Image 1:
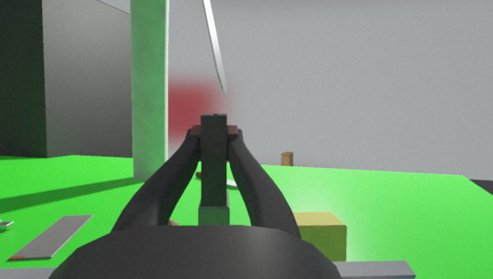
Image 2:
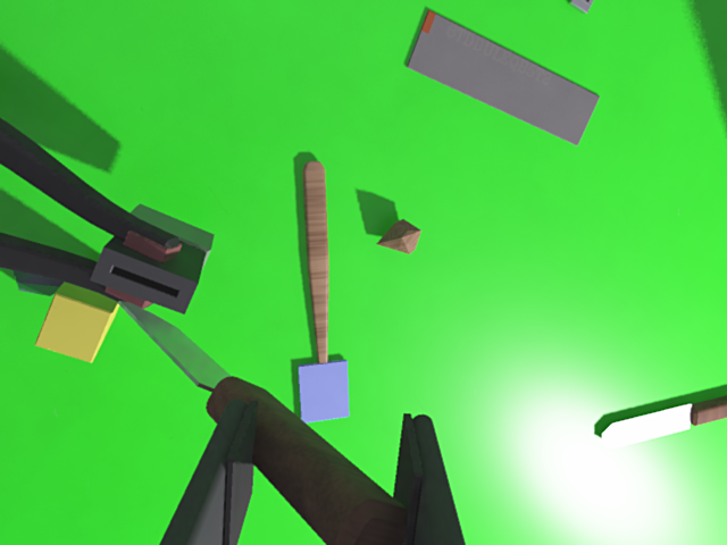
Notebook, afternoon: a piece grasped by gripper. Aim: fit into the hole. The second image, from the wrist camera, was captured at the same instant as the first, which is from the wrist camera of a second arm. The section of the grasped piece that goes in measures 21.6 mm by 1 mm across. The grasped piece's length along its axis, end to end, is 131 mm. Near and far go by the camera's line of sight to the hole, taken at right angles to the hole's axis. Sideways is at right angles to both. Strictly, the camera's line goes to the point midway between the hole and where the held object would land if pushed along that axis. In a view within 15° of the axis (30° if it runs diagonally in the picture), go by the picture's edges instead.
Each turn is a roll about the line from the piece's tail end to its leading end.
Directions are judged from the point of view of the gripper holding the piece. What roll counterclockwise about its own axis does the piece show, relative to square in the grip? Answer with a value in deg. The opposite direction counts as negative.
-31

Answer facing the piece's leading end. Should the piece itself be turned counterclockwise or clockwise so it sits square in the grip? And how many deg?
Clockwise, 31°

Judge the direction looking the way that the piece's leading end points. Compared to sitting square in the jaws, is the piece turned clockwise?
Yes

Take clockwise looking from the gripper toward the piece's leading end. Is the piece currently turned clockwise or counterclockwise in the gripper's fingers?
Clockwise
